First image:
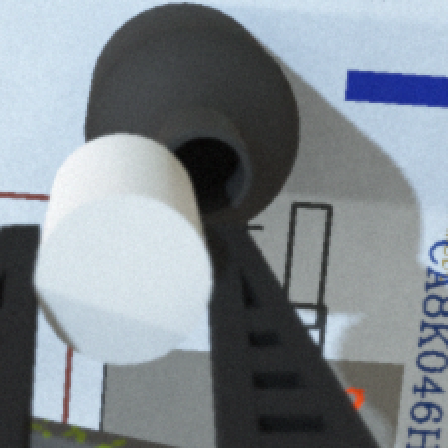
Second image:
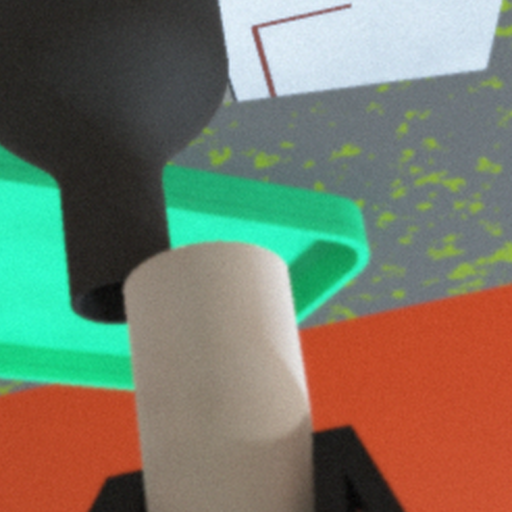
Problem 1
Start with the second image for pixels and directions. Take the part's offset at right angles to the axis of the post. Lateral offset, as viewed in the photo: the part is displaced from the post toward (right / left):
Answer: Right
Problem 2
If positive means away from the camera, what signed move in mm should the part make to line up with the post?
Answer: +4.9 mm
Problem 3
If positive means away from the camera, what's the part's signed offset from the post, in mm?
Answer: -4.9 mm
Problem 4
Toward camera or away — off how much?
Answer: 4.9 mm toward the camera.
